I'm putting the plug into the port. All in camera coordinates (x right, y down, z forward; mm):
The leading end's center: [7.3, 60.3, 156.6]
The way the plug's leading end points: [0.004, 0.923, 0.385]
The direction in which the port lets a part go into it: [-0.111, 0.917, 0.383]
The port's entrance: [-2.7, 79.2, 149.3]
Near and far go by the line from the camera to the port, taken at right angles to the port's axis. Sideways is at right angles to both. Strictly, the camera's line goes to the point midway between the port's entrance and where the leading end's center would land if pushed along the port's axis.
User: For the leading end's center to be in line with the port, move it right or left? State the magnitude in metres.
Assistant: 0.006 m left

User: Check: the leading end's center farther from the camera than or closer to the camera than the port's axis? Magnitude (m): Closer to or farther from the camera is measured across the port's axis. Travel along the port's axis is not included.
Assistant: 0.015 m farther

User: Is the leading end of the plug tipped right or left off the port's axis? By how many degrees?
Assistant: 7 degrees right
